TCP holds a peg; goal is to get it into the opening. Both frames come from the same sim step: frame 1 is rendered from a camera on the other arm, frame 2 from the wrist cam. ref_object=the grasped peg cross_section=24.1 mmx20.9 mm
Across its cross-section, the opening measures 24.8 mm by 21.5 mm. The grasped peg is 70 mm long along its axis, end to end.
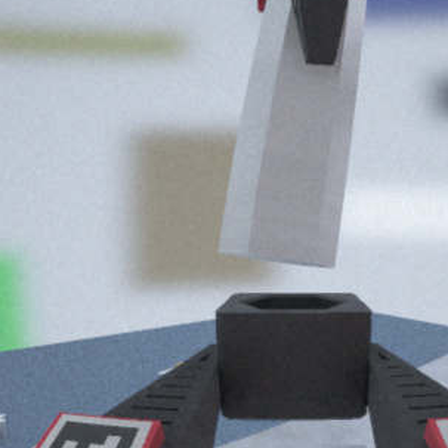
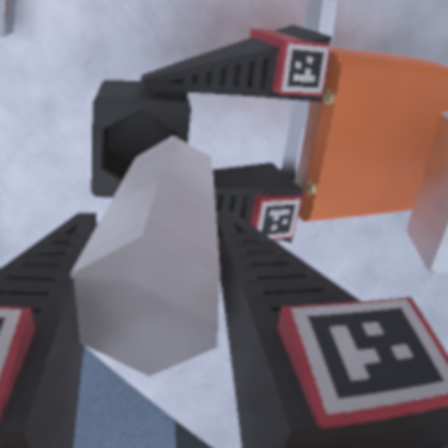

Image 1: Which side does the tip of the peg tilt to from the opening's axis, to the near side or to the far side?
near side

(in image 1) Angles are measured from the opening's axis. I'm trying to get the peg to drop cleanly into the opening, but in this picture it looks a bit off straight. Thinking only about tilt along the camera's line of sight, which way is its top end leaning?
Away from the camera

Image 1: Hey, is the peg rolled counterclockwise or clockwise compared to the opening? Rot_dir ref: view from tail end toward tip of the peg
counterclockwise

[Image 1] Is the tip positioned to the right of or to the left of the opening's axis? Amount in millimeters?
left, 3.5 mm

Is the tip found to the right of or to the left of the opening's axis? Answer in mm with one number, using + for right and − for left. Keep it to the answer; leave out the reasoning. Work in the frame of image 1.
-3.5

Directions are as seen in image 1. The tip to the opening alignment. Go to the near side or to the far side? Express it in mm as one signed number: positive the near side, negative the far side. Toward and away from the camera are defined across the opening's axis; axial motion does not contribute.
-10.2

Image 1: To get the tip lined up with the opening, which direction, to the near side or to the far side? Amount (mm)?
far side, 10.2 mm
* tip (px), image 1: (277, 260)
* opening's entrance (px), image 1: (293, 301)
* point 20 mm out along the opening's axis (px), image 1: (293, 214)
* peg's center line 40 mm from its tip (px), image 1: (303, 83)
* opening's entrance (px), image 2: (139, 151)
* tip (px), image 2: (174, 178)
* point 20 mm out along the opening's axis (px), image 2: (136, 180)
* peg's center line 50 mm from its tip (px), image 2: (158, 254)
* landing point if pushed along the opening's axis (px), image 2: (172, 164)
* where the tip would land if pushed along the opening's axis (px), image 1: (277, 308)

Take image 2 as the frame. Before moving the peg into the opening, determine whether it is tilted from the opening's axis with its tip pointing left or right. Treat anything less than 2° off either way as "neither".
right

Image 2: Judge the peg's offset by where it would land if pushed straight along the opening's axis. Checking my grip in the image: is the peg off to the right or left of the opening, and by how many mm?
Right, 10.0 mm
